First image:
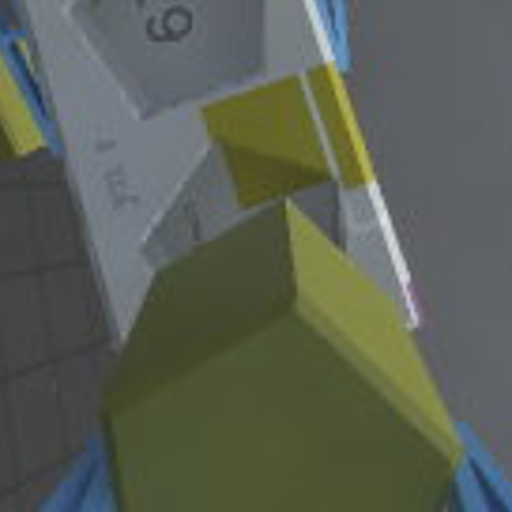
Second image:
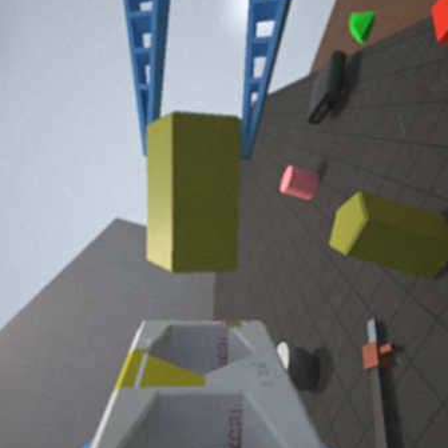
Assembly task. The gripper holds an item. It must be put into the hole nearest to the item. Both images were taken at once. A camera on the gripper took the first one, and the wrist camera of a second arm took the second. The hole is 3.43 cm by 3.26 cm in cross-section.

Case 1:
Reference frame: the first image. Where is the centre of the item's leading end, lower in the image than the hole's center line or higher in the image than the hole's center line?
Lower
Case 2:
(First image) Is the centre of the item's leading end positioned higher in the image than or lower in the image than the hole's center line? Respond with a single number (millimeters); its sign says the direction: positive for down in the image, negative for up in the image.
4.5
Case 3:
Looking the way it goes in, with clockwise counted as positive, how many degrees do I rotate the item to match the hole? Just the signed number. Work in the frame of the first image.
-26
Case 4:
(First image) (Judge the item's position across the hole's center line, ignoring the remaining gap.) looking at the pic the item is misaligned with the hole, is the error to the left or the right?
to the right
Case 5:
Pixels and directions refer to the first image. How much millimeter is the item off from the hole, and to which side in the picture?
3.4 mm to the right
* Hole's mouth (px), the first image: (249, 250)
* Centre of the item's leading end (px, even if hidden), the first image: (270, 325)
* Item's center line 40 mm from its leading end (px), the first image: (273, 467)
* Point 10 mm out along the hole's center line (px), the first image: (248, 263)
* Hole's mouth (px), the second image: (200, 343)
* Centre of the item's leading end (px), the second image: (196, 264)
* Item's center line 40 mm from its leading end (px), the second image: (198, 141)
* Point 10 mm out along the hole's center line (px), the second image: (201, 314)
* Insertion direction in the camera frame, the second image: [-0.02, 0.99, 0.17]
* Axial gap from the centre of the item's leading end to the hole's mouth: 25.6 mm
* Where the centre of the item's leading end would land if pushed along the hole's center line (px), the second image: (195, 335)
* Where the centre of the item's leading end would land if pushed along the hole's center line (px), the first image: (270, 279)
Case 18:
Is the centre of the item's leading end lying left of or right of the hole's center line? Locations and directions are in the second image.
Left
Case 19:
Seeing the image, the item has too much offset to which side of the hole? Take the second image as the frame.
The left
